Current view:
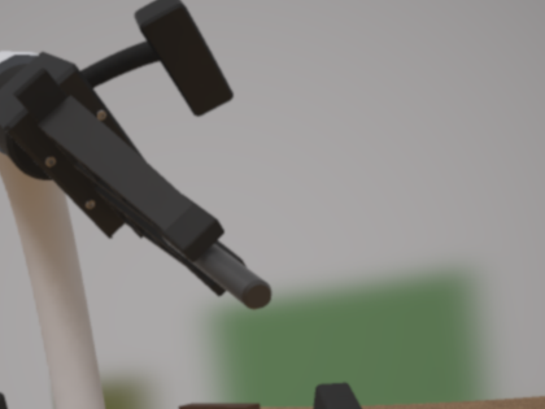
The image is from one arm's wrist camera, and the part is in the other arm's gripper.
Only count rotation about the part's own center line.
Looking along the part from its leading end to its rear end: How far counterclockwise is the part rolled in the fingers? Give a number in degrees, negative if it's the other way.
14
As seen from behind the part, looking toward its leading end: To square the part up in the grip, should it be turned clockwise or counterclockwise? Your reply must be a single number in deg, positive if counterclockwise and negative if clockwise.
14
